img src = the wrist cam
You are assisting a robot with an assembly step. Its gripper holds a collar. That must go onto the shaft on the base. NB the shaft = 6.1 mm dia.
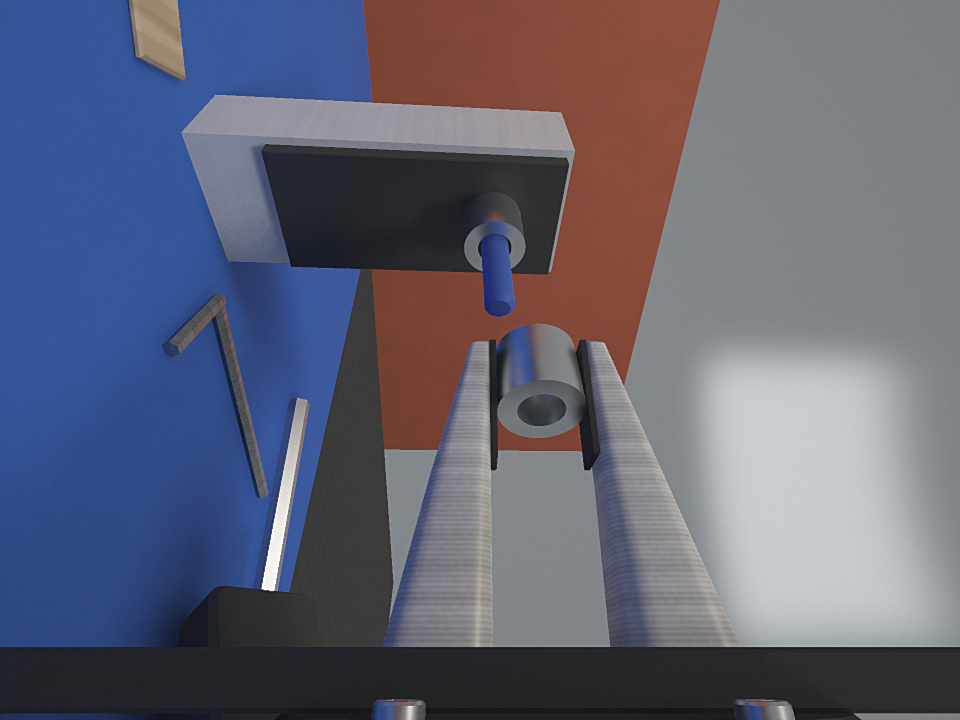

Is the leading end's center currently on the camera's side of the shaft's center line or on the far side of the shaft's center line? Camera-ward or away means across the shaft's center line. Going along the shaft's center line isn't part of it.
Camera's side

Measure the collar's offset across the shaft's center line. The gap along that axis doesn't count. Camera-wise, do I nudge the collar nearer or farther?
farther

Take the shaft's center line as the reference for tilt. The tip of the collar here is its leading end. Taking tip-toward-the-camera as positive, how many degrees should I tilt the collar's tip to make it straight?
3 degrees

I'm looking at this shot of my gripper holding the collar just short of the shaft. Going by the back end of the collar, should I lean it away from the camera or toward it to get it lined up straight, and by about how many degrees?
Away from the camera, 3°
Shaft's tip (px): (499, 308)
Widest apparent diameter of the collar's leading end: 80 px
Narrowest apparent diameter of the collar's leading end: 57 px
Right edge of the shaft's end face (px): (510, 307)
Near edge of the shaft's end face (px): (498, 300)
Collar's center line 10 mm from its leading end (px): (539, 396)
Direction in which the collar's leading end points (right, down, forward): [-0.01, -0.69, 0.72]
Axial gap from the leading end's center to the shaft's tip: 14.4 mm
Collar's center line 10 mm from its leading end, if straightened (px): (540, 398)
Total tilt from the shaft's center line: 3°
